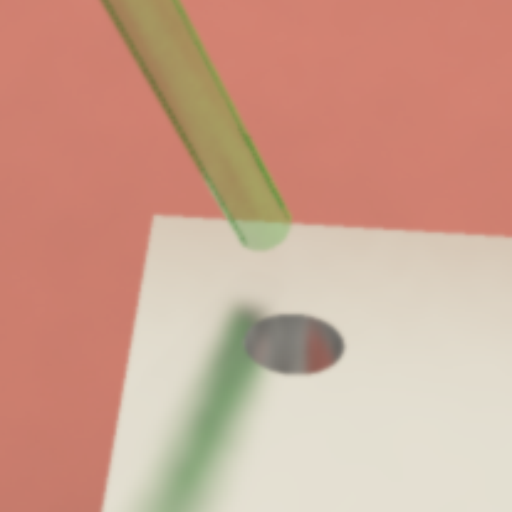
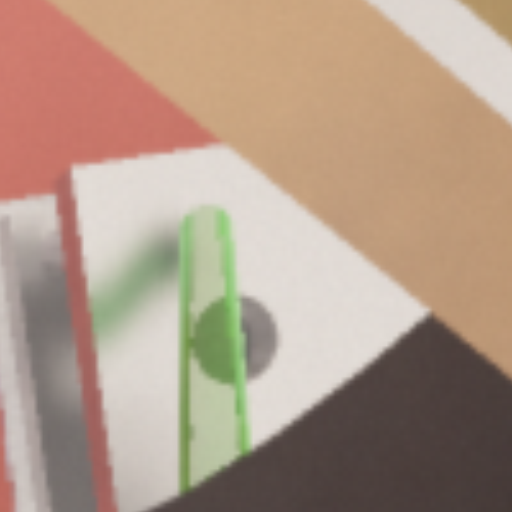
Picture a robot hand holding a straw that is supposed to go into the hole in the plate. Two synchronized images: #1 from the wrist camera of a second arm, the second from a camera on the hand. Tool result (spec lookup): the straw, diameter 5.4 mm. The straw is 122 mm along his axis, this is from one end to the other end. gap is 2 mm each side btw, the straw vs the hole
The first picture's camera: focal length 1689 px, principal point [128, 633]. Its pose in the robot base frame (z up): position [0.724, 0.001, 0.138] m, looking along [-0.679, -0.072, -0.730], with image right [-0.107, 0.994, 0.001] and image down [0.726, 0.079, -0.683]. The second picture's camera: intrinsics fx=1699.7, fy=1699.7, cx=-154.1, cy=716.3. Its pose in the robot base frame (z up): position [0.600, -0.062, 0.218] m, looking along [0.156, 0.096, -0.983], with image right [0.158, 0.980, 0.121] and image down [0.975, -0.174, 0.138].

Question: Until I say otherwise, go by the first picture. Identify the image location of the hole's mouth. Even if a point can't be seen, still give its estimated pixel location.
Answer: [294, 343]
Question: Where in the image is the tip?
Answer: [264, 226]
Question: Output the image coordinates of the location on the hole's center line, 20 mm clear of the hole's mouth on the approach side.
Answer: [311, 153]
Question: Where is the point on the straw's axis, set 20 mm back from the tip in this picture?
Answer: [194, 98]
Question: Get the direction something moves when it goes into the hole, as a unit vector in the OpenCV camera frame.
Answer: [0.00, 0.68, 0.73]
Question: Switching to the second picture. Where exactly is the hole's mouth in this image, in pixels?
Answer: [235, 340]
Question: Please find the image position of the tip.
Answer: [205, 231]
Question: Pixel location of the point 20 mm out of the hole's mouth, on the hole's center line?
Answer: [309, 323]
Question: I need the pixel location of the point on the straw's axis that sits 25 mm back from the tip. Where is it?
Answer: [209, 319]
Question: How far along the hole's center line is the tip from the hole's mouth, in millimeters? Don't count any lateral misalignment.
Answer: 5 mm
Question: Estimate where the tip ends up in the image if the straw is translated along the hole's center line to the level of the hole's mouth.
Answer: [189, 238]
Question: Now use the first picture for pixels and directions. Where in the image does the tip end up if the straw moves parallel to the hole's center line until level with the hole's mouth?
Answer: [261, 272]
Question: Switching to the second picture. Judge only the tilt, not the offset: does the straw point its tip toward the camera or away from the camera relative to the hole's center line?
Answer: Away
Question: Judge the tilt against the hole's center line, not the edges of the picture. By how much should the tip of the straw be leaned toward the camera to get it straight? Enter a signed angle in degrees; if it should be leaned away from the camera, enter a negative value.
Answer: 24°
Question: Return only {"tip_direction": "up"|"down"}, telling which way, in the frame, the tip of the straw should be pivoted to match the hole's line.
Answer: {"tip_direction": "down"}
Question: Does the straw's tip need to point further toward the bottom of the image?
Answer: Yes
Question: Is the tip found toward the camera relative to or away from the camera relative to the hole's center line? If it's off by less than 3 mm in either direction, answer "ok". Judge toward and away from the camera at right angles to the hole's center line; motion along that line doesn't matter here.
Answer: ok
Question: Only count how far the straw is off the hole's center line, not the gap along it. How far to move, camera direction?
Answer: 2 mm away from the camera.
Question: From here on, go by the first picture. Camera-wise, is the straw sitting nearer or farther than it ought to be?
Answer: farther
